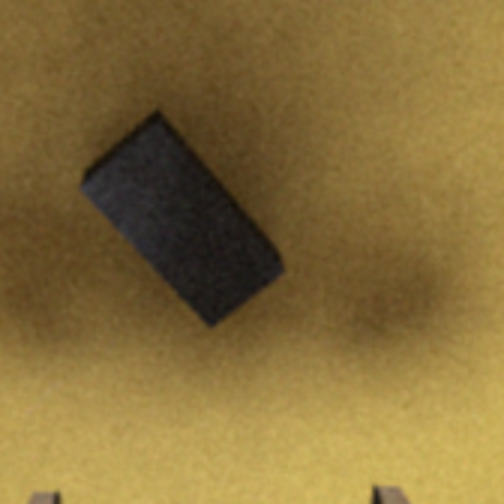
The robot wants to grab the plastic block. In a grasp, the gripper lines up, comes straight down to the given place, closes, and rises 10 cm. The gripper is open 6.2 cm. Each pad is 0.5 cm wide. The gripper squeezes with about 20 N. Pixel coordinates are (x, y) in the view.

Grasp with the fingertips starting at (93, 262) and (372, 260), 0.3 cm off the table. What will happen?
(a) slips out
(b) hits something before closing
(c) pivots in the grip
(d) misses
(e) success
a
